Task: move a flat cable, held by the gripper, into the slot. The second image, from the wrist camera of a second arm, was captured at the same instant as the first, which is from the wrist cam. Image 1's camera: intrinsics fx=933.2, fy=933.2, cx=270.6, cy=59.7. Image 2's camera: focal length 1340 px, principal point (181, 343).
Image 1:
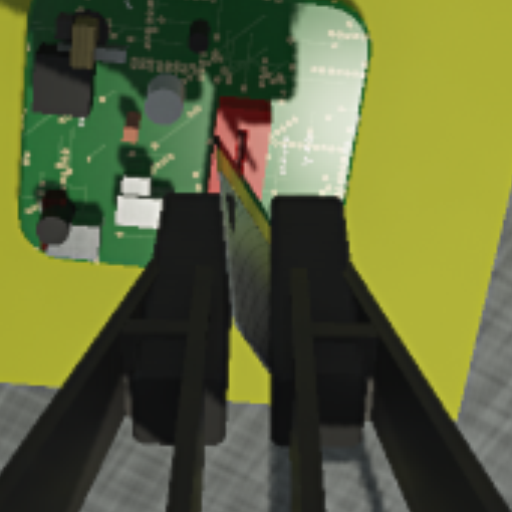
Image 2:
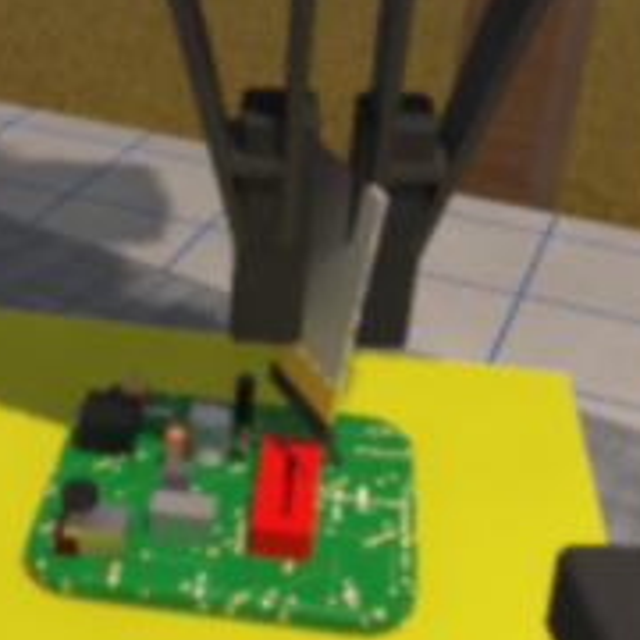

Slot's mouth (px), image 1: (237, 178)
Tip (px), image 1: (241, 175)
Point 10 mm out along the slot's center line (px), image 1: (237, 206)
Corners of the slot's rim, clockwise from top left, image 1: (239, 130), (247, 131), (234, 223), (227, 223)
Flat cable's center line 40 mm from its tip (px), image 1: (267, 363)
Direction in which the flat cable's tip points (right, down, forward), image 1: [-0.10, -0.43, 0.90]
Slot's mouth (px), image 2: (288, 481)
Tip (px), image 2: (296, 410)
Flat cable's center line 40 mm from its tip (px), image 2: (349, 175)
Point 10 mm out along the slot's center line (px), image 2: (294, 424)
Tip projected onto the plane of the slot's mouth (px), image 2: (290, 462)
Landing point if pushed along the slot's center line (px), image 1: (241, 150)

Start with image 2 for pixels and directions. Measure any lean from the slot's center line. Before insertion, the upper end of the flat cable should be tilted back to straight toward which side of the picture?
Left

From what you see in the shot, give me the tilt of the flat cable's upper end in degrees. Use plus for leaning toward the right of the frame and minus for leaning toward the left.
5°

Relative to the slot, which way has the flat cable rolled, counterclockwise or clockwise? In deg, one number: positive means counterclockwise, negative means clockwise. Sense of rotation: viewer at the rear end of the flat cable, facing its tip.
35

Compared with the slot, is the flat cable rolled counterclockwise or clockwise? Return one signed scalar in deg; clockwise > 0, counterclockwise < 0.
-35

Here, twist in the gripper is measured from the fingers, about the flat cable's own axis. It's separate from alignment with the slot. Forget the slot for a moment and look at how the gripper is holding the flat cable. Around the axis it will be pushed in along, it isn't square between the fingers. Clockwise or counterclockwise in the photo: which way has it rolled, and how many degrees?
counterclockwise, 29 degrees

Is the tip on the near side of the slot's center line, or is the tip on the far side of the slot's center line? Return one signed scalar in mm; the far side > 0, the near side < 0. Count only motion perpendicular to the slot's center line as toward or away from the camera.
5

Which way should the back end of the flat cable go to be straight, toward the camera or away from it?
Away from the camera, by 6°.

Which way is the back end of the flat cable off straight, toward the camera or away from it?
Toward the camera, by 6°.

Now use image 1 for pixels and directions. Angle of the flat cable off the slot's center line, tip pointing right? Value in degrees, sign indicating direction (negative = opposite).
-4

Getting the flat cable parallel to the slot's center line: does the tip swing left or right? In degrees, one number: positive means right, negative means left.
4
